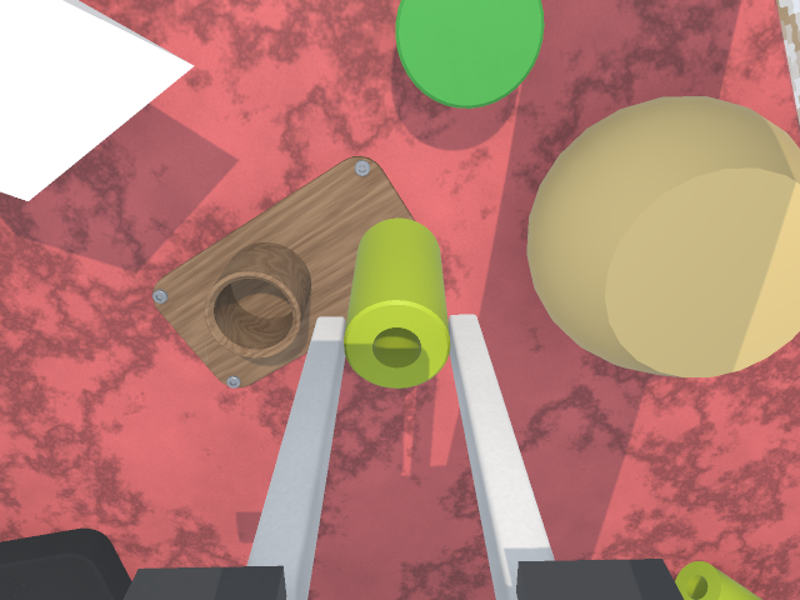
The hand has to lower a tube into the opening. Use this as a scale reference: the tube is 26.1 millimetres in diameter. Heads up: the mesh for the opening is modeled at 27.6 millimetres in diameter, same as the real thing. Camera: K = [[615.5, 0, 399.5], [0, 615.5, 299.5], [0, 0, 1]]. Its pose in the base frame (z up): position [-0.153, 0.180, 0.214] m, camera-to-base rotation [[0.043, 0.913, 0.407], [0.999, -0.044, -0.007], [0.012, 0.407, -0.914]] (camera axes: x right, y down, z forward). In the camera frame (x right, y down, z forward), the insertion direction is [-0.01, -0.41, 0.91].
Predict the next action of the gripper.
Tilt the tube's tail end 6° toward the camera, pivoting on its tip. Move the tube 41 mm left and 40 mm away from the camera. Then guide it straight in.
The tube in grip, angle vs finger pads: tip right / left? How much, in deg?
right, 1°
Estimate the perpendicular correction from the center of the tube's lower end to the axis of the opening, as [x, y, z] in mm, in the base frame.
[24.5, -52.1, 0.0]
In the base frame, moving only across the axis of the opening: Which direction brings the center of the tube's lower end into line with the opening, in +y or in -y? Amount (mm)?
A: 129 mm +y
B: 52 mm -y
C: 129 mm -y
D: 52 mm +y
B
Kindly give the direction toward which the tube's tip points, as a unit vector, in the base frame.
[-0.11, 0.02, -0.99]
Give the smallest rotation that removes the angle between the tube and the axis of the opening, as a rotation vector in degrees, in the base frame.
[-1, -6, 0]
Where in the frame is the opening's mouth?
(252, 316)
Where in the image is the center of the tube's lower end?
(398, 256)
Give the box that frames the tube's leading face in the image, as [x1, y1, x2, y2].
[357, 218, 440, 293]
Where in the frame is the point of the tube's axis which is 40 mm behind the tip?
(397, 326)
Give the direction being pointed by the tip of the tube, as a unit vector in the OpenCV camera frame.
[0.01, -0.50, 0.86]
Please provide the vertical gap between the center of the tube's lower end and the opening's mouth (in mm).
13 mm
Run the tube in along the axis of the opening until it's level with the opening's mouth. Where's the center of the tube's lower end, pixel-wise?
(398, 243)
